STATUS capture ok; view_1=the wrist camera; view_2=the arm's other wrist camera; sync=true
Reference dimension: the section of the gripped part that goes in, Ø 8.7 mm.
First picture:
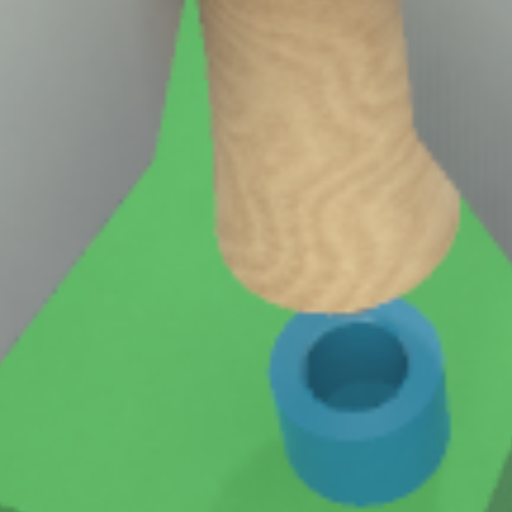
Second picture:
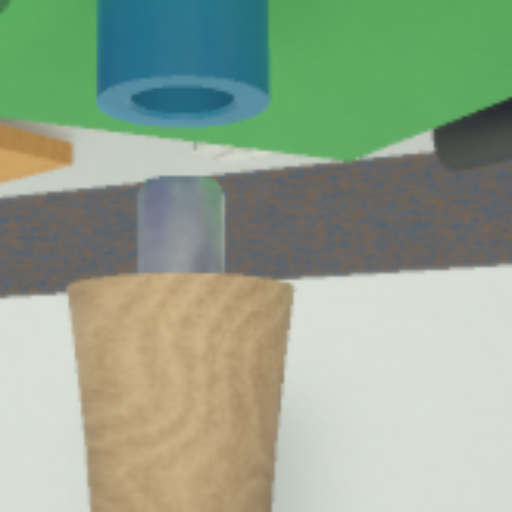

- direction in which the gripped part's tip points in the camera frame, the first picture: [0.10, 0.77, 0.64]
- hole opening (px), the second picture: [182, 103]
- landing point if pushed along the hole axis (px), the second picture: [180, 115]
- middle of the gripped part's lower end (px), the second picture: [180, 183]
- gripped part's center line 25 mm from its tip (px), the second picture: [180, 436]
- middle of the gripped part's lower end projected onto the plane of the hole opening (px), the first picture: [356, 326]
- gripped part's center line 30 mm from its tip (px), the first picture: [313, 62]
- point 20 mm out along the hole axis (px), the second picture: [182, 310]
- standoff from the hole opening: 7 mm
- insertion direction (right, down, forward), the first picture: [0.10, 0.76, 0.65]
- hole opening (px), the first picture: [355, 362]
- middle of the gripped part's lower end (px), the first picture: [349, 283]
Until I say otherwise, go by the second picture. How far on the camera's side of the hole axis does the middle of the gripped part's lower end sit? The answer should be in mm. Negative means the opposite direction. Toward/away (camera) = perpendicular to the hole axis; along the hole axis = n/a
-4
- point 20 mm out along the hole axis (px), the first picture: [333, 231]
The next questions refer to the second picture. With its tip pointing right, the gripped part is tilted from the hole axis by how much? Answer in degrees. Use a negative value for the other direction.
0
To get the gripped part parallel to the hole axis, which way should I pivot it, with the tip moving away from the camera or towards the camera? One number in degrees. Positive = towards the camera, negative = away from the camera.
-1
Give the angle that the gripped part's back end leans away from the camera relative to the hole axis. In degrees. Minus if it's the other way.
1
